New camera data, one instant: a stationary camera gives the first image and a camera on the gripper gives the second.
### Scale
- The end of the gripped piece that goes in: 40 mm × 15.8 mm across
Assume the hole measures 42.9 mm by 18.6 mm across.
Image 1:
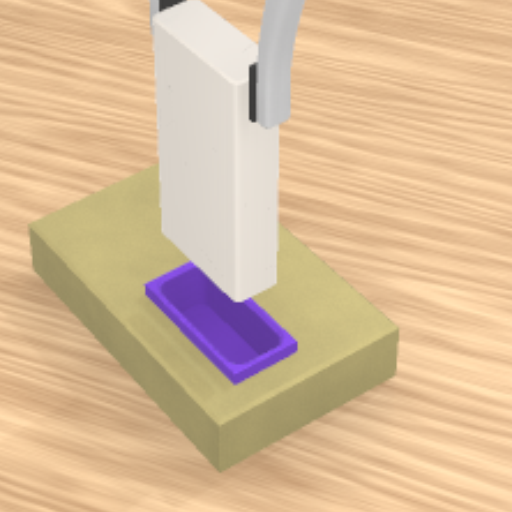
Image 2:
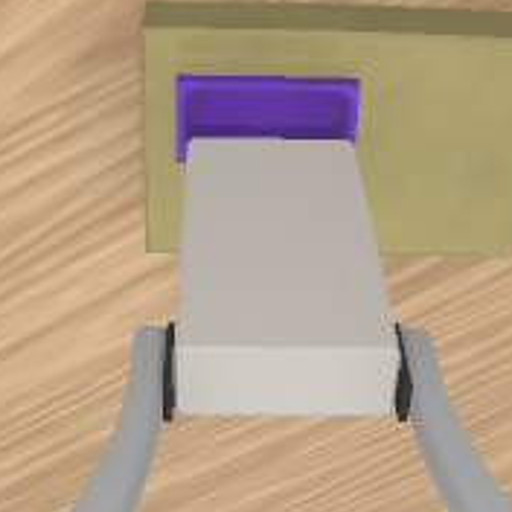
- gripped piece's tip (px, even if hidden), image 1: (218,257)
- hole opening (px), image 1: (219,311)
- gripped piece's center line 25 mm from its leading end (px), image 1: (217,195)
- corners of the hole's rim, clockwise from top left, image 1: (155,284), (202,260), (285,339), (236,365)
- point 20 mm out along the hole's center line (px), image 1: (218,264)
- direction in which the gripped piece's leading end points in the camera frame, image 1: [0.10, 0.77, 0.63]
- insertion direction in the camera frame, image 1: [0.10, 0.77, 0.63]
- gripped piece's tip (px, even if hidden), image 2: (270,166)
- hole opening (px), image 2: (266,124)
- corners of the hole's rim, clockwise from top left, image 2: (185,91), (350,94), (345,157), (185,155)
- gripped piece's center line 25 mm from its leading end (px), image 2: (274,219)
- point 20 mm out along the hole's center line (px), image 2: (269,160)
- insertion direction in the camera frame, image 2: [-0.01, -0.53, 0.85]
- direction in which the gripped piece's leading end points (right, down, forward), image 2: [-0.01, -0.53, 0.85]
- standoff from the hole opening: 23.3 mm
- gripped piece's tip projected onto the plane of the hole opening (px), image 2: (266,124)
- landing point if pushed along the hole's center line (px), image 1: (219,311)

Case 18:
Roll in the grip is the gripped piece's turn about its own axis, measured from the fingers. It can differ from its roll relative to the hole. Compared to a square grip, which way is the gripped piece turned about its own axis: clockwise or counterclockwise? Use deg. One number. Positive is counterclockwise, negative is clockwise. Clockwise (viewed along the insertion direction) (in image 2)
0

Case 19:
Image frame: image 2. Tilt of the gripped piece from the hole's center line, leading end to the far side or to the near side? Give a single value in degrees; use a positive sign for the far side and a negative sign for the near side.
0

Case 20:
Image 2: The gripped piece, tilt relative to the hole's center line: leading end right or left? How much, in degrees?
0°

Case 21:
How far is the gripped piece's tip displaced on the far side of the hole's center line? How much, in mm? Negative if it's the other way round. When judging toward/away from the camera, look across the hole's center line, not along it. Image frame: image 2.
0.0

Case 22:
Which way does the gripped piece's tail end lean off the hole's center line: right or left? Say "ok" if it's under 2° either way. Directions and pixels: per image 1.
ok
